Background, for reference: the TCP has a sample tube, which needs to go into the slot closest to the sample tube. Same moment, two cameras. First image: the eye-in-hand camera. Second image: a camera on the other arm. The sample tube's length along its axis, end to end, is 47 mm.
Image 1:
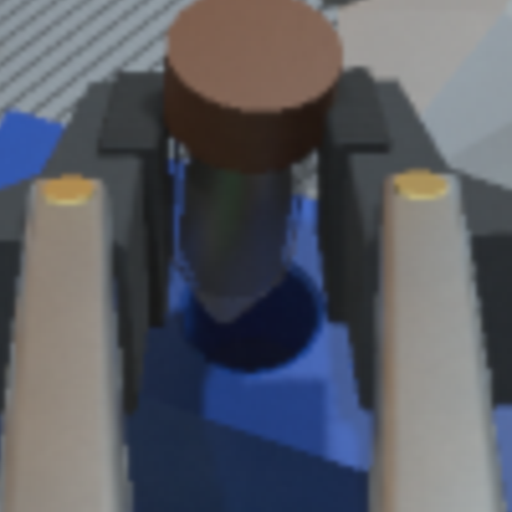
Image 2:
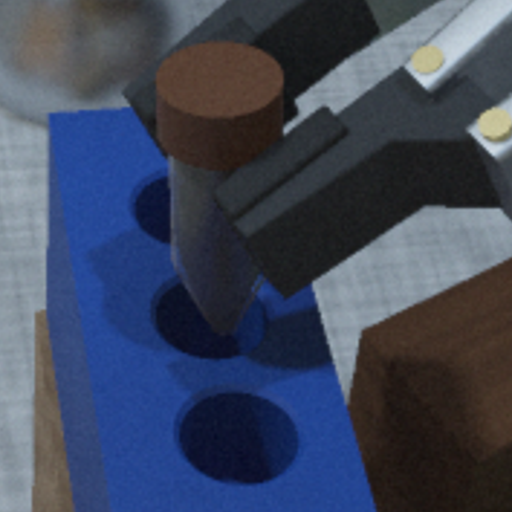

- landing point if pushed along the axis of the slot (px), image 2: (224, 328)

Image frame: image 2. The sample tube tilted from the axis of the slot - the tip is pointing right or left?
right

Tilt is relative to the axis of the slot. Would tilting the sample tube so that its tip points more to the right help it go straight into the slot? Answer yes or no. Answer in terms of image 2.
no

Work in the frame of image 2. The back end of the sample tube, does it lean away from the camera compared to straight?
Yes

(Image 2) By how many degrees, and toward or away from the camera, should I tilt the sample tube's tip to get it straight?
3 degrees, away from the camera.
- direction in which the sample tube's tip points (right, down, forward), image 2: [0.06, 0.84, 0.54]
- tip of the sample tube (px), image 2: (224, 326)
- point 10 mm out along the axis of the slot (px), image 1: (250, 267)
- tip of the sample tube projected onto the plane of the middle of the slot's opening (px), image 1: (224, 311)
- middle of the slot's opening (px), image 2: (212, 313)
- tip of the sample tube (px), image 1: (223, 310)
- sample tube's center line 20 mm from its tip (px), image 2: (222, 225)

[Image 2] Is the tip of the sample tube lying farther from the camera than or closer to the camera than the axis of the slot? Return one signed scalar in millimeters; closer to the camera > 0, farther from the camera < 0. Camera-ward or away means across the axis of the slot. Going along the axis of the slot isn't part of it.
3
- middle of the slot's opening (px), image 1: (251, 311)
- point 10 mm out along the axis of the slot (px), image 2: (215, 266)
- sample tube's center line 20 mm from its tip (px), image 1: (235, 213)
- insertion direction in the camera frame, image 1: [0.00, 0.68, 0.73]
